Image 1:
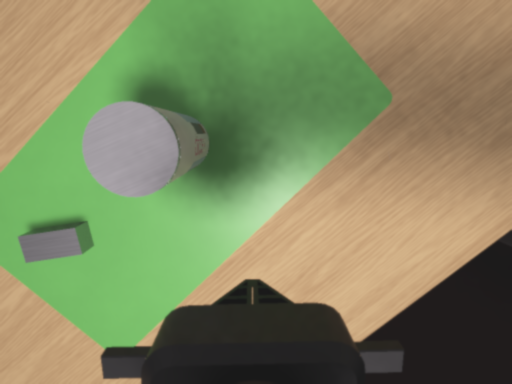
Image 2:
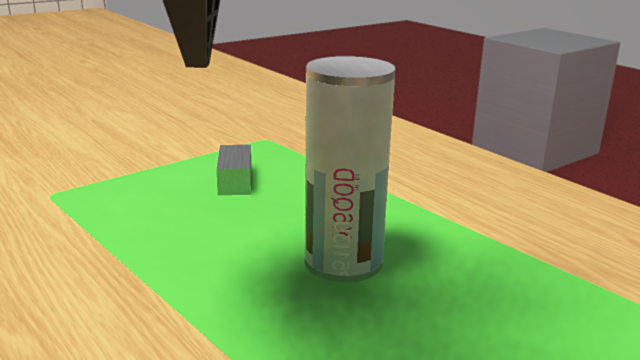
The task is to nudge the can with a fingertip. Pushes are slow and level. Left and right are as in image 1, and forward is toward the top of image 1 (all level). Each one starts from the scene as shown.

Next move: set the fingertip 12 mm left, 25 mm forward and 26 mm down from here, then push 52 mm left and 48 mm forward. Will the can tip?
Yes

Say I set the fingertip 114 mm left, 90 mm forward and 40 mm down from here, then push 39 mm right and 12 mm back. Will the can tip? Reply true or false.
true

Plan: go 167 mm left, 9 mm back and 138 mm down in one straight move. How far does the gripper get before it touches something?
About 208 mm
